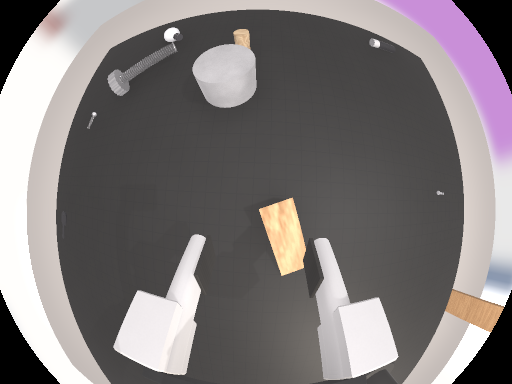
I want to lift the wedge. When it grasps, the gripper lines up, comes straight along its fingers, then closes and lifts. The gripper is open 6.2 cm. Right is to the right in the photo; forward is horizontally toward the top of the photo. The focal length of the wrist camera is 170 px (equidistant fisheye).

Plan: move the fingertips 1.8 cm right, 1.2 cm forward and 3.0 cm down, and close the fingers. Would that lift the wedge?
No.

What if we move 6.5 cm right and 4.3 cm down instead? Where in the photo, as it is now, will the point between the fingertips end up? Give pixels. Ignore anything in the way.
(328, 236)

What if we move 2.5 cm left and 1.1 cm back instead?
(222, 264)

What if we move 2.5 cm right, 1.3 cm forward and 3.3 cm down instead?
(288, 224)
